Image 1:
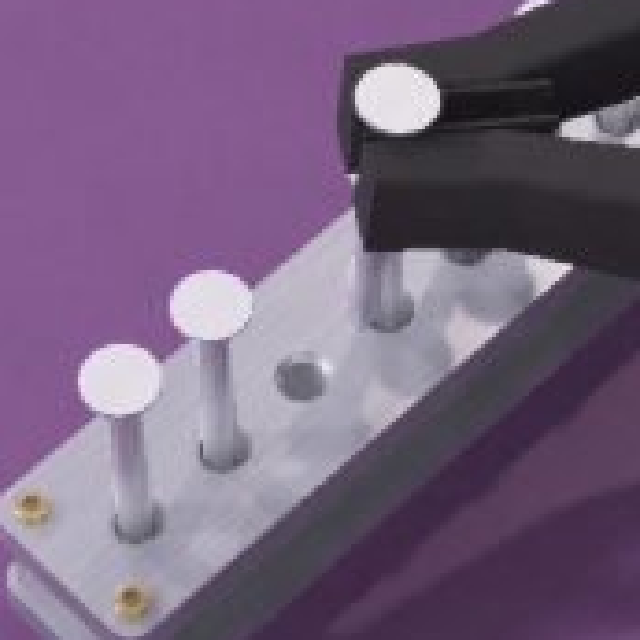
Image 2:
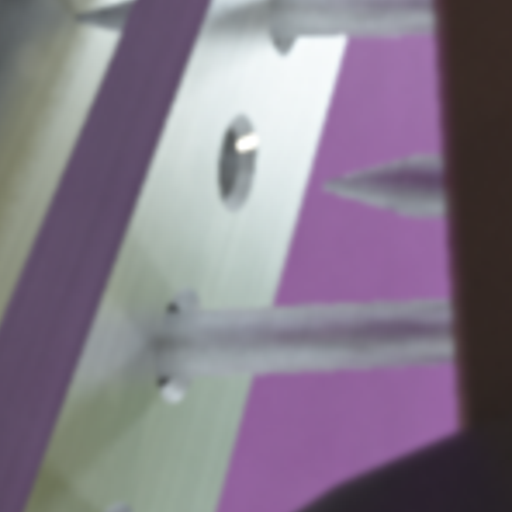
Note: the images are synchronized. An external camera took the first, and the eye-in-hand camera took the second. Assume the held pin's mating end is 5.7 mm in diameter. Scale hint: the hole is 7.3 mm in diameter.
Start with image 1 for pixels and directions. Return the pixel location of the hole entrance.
[304, 376]
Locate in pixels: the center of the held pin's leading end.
[357, 336]
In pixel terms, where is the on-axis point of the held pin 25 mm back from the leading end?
[372, 248]
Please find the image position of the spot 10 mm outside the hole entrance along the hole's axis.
[303, 344]
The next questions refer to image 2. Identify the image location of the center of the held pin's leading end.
[325, 185]
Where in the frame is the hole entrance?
[238, 162]
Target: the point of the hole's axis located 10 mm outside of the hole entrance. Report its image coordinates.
[339, 158]
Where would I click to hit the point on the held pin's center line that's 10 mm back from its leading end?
[429, 185]
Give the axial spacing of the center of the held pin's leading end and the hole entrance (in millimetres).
11
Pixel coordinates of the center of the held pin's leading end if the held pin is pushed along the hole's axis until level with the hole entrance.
[201, 190]
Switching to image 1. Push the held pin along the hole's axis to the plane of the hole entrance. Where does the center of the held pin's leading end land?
[357, 374]
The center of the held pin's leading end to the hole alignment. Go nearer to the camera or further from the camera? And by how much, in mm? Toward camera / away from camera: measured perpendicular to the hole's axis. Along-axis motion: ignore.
0 mm
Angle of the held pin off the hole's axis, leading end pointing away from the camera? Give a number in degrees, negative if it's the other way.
-1
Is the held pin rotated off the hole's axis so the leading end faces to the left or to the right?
left
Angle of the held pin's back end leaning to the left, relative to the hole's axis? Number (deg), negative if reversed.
-6
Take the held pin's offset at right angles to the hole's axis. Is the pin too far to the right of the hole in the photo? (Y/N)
Y
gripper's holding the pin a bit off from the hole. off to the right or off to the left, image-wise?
to the right
